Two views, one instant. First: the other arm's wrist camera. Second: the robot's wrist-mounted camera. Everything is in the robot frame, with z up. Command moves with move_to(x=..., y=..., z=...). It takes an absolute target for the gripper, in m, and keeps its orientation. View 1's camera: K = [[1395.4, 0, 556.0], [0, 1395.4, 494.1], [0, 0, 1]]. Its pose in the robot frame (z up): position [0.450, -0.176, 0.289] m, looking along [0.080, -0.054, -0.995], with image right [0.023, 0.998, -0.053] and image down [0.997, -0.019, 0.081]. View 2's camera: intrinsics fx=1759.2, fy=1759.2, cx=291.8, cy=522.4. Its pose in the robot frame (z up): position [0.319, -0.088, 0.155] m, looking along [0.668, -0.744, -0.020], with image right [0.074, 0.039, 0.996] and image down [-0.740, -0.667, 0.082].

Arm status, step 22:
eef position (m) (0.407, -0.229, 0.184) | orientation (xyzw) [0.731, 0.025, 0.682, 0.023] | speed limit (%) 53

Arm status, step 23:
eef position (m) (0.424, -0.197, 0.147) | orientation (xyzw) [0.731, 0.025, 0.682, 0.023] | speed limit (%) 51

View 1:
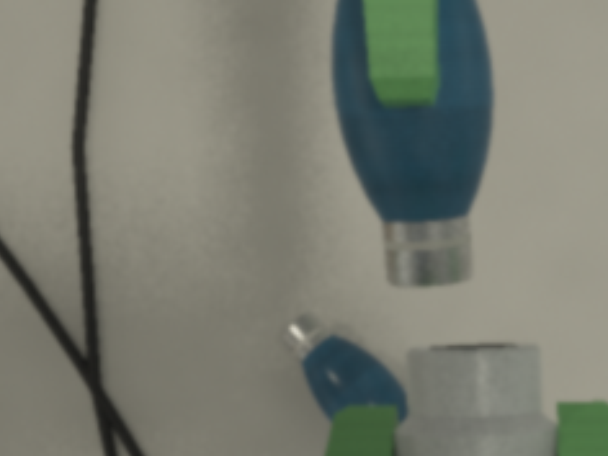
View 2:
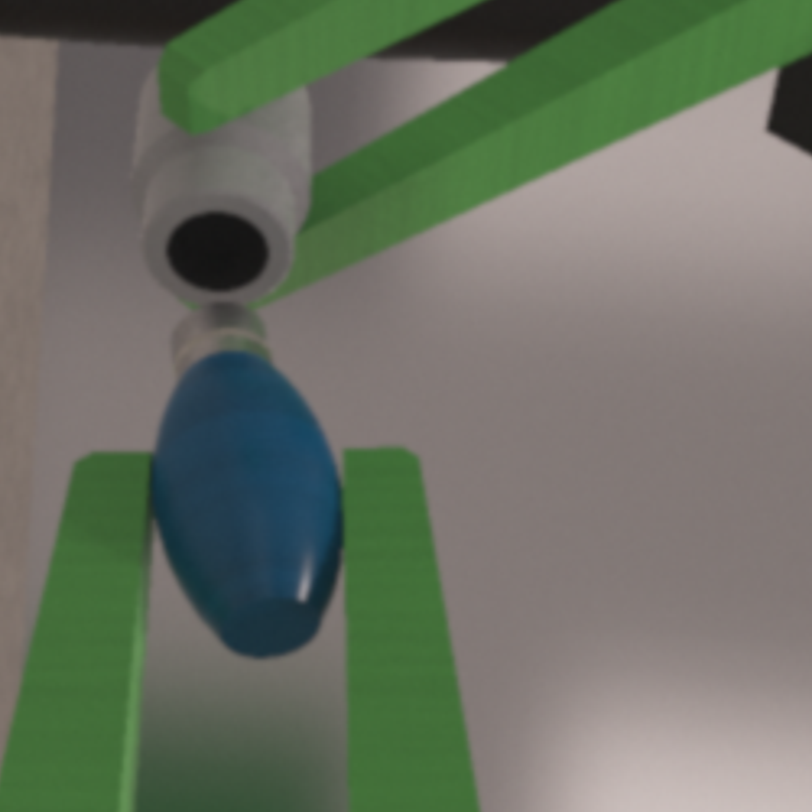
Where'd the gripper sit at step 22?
(0.407, -0.229, 0.184)
